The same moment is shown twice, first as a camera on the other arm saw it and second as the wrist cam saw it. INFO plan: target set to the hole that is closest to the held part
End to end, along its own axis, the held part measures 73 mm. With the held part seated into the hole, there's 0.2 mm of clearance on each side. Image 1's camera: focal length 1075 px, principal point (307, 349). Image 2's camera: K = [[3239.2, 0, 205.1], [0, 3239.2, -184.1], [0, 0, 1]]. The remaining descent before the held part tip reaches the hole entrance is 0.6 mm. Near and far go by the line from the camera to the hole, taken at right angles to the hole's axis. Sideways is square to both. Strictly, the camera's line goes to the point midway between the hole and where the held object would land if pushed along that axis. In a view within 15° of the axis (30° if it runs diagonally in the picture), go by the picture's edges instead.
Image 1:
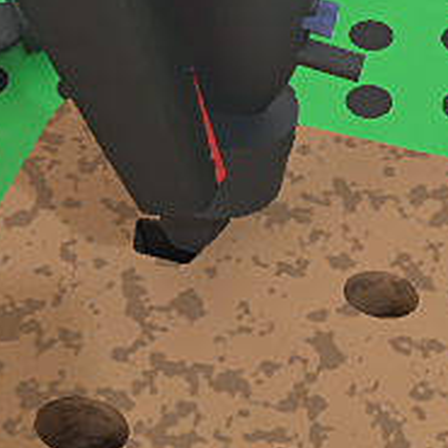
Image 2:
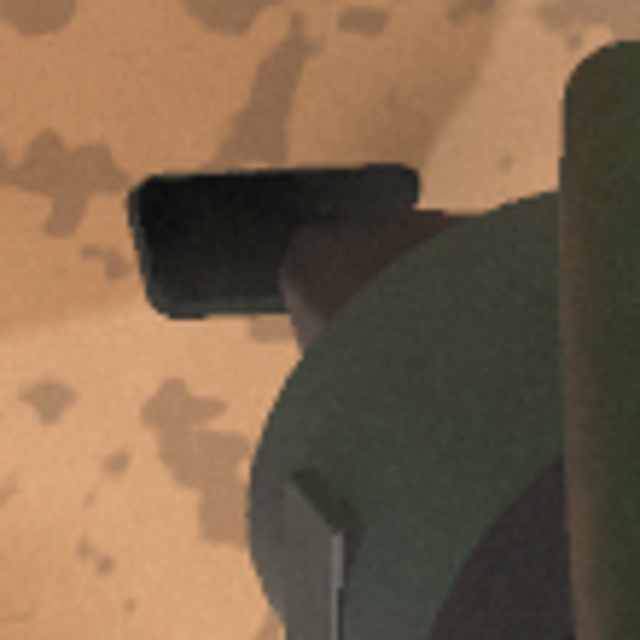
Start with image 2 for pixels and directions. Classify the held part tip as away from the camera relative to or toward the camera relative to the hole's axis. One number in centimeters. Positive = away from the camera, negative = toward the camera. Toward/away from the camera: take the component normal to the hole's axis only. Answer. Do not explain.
0.16

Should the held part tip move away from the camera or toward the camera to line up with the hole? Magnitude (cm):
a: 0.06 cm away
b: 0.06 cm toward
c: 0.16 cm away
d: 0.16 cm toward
d

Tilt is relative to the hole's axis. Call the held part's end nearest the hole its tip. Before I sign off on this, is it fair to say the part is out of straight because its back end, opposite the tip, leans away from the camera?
No

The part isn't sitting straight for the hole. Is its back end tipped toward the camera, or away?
Toward

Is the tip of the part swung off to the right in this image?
No.

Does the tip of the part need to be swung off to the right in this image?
Yes.

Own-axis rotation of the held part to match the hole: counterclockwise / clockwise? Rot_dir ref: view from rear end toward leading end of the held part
Clockwise

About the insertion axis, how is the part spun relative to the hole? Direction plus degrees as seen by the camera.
CCW 4°
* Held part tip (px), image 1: (187, 244)
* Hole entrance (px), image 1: (168, 241)
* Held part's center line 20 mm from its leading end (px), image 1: (202, 147)
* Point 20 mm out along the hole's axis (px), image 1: (154, 150)
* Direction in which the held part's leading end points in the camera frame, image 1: [-0.19, 0.59, 0.78]
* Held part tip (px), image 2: (351, 248)
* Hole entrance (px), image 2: (270, 242)
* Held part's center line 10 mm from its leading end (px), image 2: (465, 360)
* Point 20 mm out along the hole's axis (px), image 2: (417, 554)
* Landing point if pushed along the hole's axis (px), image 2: (346, 239)
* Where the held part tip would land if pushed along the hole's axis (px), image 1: (187, 246)
